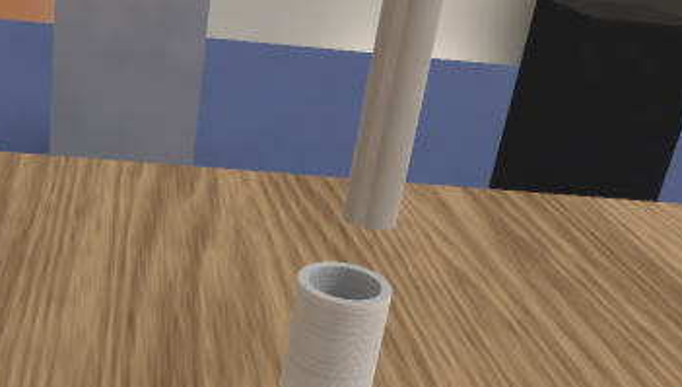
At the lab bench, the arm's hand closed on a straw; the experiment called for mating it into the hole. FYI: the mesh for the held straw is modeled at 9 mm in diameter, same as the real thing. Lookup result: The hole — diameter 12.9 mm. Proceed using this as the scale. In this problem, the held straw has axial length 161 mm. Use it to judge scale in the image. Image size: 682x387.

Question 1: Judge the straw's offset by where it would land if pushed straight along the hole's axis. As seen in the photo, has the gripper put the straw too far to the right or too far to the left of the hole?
It has put it too far to the right.

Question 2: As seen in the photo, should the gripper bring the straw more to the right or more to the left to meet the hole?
It should bring it more to the left.
